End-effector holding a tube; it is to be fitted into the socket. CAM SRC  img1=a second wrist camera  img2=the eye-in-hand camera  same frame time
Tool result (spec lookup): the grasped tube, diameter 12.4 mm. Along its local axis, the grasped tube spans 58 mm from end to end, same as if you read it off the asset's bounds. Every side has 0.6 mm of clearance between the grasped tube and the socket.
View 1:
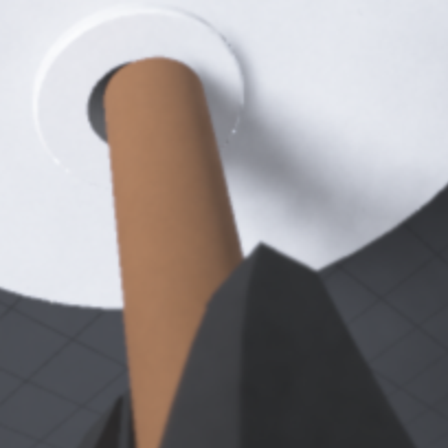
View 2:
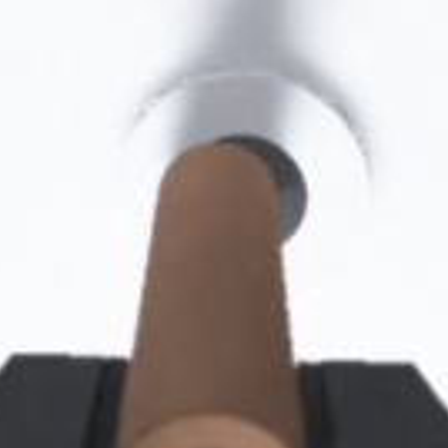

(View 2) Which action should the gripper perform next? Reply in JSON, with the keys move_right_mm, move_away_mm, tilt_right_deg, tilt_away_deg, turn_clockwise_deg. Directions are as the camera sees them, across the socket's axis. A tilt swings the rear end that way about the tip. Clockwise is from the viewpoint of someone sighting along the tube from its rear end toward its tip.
{"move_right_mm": 2.6, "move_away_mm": -0.4, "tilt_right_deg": -5, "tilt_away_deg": 1, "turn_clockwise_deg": 0}
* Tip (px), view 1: [154, 98]
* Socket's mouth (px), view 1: [140, 107]
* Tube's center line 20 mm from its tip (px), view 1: [172, 208]
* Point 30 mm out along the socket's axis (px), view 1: [181, 267]
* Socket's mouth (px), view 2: [243, 197]
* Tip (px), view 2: [216, 199]
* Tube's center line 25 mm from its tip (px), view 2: [214, 293]
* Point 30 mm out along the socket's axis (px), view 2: [215, 309]
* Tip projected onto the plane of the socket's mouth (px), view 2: [218, 194]
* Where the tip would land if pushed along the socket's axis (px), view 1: [152, 91]
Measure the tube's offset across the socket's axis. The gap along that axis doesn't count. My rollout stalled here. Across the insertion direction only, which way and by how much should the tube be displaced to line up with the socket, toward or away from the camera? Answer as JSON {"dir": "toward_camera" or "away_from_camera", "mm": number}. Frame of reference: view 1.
{"dir": "away_from_camera", "mm": 1.8}
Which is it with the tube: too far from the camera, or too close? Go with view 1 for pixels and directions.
Too close to the camera, 1.8 mm.
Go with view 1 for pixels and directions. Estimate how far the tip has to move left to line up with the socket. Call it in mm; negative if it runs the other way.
1.9
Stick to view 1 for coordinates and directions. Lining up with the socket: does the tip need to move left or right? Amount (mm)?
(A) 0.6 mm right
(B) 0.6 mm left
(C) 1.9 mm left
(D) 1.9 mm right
C
